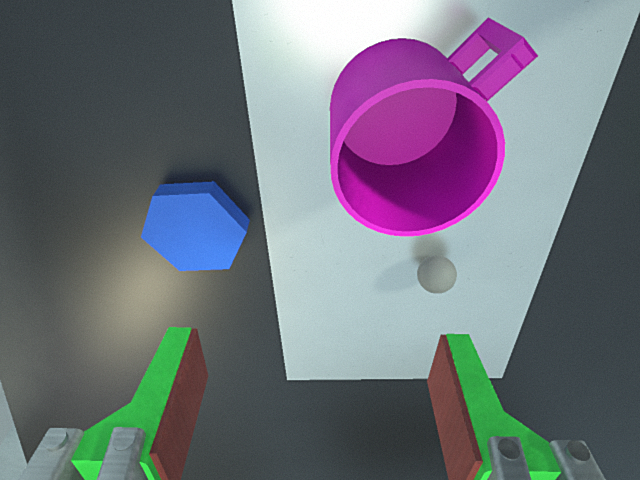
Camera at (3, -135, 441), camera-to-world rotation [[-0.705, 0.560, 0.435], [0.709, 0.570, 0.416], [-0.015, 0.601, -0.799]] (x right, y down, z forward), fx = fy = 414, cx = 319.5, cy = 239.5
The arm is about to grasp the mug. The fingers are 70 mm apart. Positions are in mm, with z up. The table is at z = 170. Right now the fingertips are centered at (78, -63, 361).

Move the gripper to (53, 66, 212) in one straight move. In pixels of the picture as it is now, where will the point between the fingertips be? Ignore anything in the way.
(479, 248)

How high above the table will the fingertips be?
42 mm

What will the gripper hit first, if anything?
Nothing

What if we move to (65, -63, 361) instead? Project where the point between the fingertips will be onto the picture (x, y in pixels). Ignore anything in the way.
(347, 336)

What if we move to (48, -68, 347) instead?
(376, 265)

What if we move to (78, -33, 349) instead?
(378, 366)

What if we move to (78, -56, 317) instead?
(331, 272)

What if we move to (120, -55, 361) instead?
(251, 417)

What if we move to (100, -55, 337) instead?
(293, 337)

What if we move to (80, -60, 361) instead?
(320, 363)
